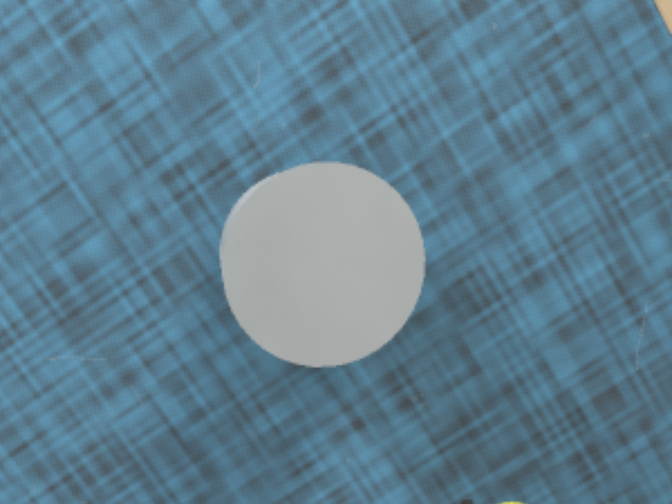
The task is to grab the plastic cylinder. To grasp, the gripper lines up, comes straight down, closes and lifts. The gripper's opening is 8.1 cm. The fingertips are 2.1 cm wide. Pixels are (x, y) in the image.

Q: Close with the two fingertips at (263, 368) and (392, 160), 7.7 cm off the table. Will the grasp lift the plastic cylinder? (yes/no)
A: yes
